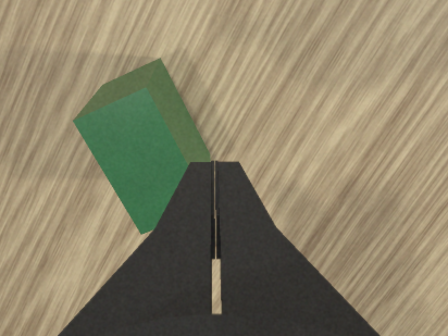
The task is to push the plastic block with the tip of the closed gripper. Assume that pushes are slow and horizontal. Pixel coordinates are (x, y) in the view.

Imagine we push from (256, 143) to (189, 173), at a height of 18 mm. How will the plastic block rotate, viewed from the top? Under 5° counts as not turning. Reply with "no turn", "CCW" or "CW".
CW
